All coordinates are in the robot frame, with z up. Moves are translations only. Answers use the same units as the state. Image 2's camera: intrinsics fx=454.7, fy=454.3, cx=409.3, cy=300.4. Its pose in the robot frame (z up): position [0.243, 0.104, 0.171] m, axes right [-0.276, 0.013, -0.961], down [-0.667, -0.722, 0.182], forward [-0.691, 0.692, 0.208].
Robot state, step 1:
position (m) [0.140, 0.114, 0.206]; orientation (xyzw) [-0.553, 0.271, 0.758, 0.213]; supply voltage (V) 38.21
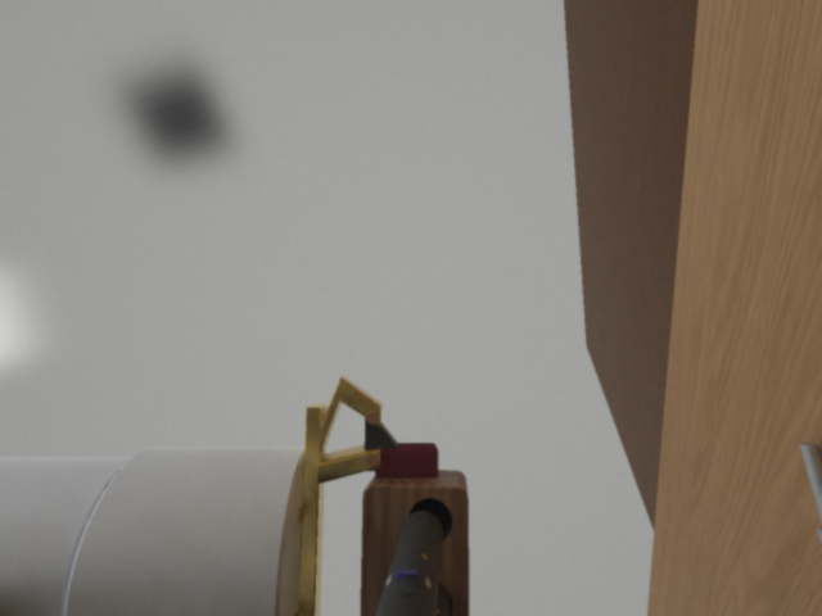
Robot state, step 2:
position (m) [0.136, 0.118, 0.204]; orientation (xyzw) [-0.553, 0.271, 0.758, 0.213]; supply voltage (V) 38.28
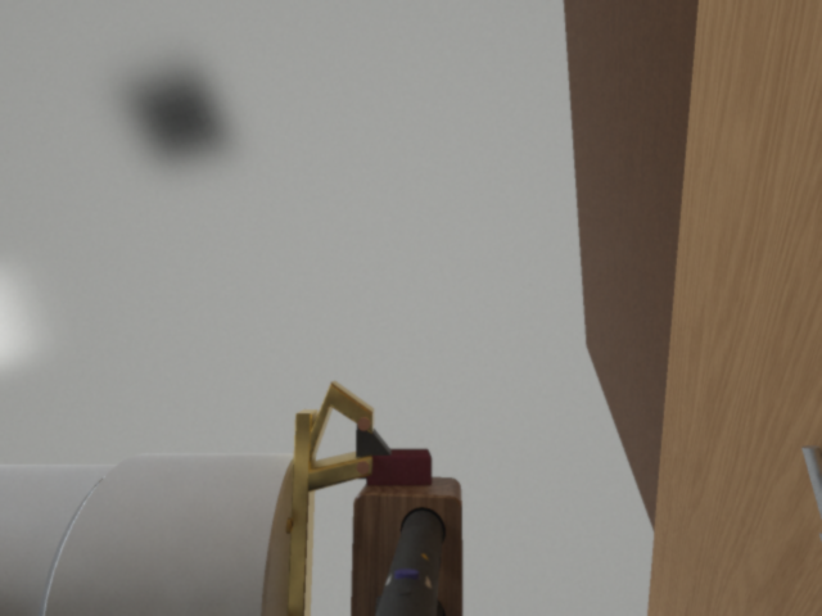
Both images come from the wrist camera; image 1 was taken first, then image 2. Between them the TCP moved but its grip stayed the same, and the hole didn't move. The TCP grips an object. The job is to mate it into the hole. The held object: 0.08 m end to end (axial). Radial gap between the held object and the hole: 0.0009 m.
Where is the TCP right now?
[0.136, 0.118, 0.204]

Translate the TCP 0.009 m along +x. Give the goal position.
[0.145, 0.118, 0.204]

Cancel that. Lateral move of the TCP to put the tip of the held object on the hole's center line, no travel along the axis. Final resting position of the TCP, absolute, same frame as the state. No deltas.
[0.136, 0.118, 0.204]

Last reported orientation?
[-0.553, 0.271, 0.758, 0.213]
